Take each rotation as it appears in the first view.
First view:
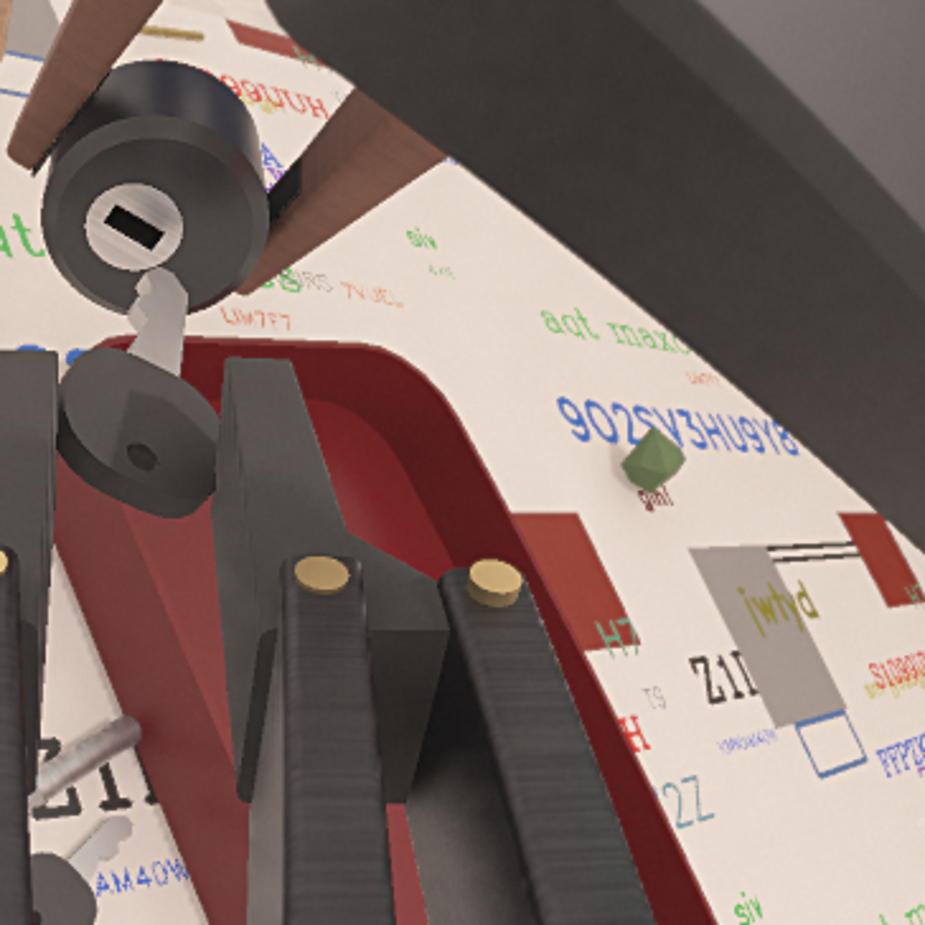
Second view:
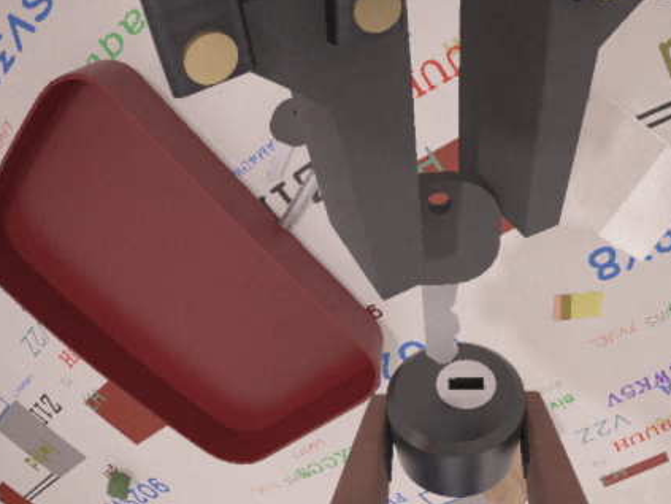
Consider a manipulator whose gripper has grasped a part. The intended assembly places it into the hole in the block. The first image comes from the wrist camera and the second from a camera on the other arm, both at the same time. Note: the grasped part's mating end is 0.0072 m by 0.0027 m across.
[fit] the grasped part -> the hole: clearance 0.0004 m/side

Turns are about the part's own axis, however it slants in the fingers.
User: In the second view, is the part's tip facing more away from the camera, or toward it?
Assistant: away
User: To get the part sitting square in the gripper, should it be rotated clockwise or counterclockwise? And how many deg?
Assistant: counterclockwise, 26 deg
